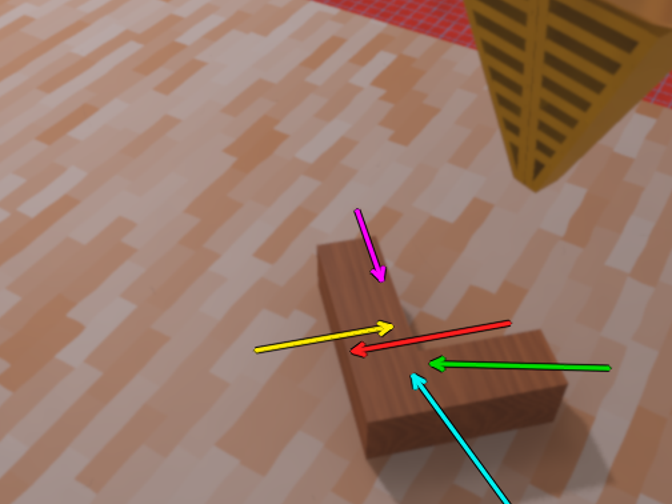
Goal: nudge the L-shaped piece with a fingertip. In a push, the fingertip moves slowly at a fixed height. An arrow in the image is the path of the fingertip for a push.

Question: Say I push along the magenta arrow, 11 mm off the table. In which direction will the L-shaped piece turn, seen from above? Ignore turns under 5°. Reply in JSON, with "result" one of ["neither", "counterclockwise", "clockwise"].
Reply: {"result": "neither"}
